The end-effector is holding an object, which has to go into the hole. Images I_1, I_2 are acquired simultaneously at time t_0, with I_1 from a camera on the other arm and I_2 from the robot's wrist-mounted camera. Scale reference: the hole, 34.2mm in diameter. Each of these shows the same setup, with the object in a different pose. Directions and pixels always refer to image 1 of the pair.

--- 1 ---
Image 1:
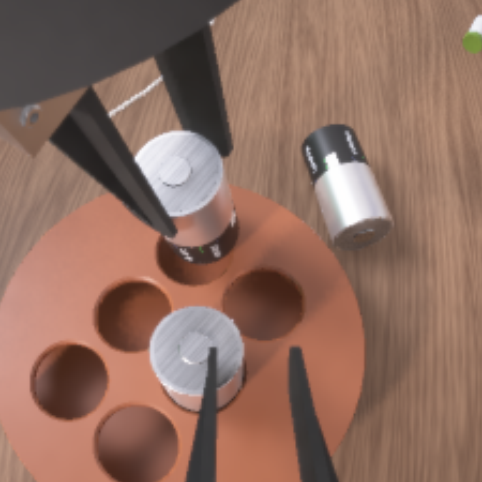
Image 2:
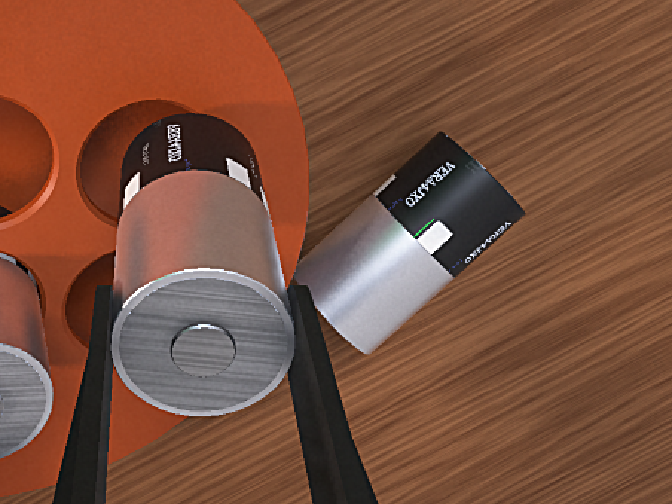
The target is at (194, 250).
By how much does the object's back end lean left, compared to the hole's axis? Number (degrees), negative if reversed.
7
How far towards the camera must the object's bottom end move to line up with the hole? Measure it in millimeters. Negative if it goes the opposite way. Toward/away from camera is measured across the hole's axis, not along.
7
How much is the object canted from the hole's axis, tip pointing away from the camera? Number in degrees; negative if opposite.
10
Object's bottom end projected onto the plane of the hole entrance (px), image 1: (204, 236)
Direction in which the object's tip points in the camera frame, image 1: [0.11, 0.33, 0.94]

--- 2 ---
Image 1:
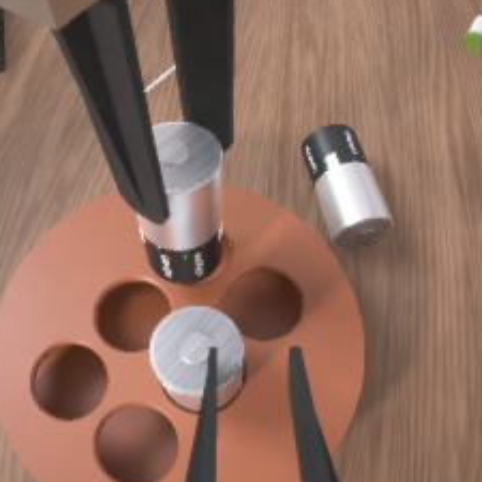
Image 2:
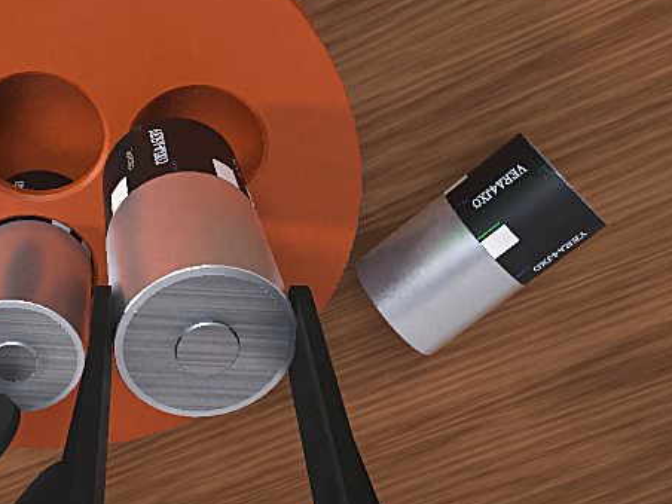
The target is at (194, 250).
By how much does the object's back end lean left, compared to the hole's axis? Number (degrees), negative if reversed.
-2
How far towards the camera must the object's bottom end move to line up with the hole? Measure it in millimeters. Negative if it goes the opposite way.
-6
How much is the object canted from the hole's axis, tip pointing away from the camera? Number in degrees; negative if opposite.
-3
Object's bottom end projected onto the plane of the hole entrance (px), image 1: (187, 263)
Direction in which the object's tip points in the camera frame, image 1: [0.00, 0.56, 0.83]

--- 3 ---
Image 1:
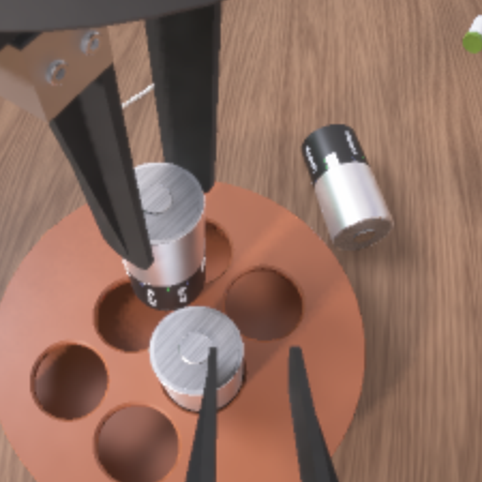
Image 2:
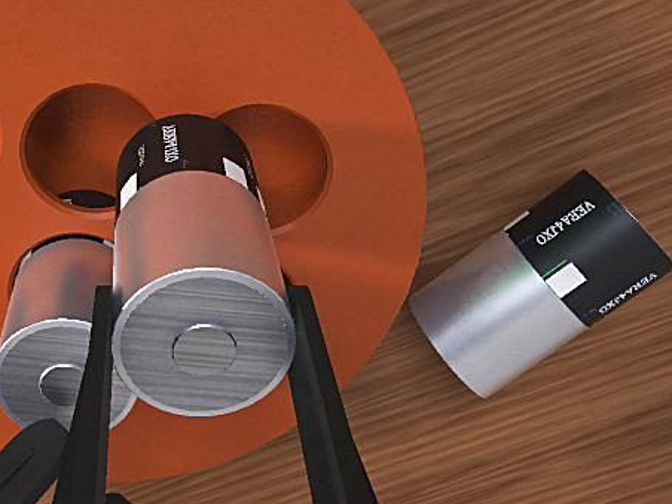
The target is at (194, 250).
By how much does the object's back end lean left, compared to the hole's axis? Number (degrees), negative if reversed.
-3
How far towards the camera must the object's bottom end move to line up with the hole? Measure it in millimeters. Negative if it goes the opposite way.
-12
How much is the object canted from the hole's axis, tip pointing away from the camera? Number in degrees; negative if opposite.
1
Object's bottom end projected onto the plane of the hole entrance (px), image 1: (169, 279)
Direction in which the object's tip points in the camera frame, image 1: [-0.03, 0.50, 0.87]

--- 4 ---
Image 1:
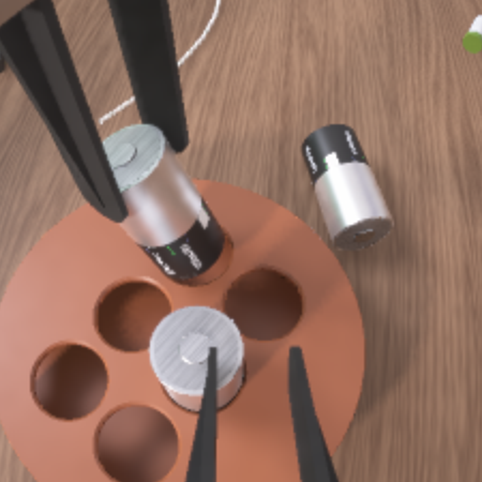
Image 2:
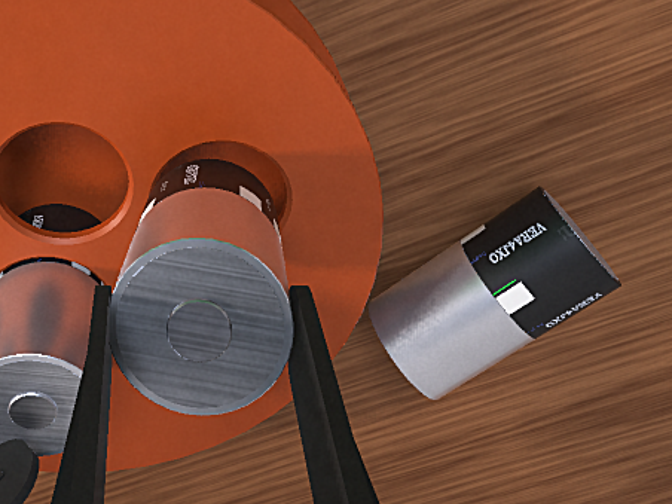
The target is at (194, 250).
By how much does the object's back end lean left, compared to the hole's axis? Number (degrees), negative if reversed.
17
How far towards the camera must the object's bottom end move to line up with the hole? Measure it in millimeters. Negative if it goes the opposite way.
-3
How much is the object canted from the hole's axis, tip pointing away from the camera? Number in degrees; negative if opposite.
-9
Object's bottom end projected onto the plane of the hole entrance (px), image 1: (191, 255)
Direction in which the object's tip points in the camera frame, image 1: [0.34, 0.55, 0.77]

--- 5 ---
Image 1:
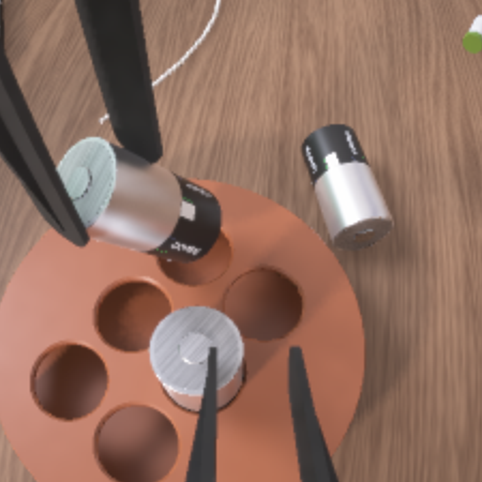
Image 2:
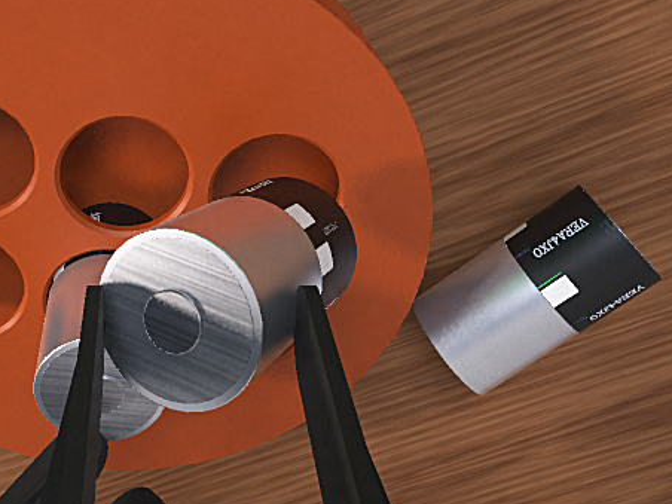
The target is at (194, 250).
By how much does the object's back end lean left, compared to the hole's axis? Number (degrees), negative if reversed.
33
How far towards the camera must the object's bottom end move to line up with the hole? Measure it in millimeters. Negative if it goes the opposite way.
0
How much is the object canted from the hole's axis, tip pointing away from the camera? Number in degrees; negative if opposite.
9
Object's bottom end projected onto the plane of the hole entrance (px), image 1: (193, 250)
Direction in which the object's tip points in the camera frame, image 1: [0.53, 0.21, 0.82]
